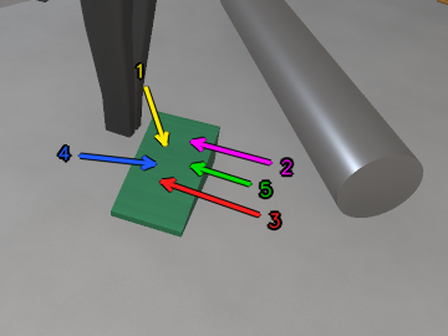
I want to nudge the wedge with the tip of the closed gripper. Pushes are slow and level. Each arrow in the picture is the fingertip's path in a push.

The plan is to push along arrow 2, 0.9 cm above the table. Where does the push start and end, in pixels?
From (269, 162) to (193, 142)

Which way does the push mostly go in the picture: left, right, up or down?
left

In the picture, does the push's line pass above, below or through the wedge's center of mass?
Above it

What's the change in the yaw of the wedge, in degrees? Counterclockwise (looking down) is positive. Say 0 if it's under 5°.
28
